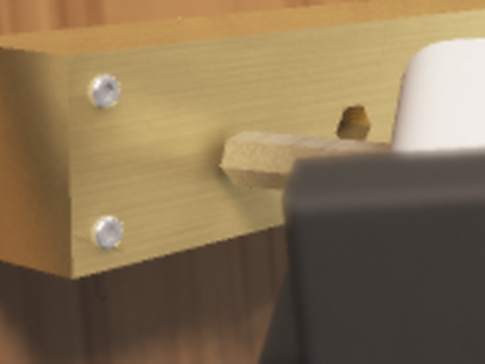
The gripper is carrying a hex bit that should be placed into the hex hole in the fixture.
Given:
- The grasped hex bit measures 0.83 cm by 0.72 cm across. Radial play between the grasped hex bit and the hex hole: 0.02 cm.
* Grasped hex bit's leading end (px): (237, 157)
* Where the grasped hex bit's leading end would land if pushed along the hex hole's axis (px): (230, 156)

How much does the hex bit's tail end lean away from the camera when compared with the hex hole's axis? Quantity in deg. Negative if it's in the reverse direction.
2.6

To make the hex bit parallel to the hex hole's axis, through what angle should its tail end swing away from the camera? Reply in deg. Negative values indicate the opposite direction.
-2.6

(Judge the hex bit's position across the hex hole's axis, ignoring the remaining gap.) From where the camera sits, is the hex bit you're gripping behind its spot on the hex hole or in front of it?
In front

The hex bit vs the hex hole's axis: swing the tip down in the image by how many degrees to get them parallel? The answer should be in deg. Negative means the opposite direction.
-2.9

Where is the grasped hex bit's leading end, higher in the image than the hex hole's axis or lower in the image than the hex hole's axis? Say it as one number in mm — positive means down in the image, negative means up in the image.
7.4

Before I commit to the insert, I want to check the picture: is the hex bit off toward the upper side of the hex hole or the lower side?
It's off toward the lower side in the picture.

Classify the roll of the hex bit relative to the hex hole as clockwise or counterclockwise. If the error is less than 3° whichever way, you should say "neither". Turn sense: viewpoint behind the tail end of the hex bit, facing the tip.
Counterclockwise

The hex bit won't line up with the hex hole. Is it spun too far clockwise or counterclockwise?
It's spun 10.4° too far counterclockwise.
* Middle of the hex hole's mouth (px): (353, 128)
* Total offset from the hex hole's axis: 27.6 mm
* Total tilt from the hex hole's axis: 3.9°
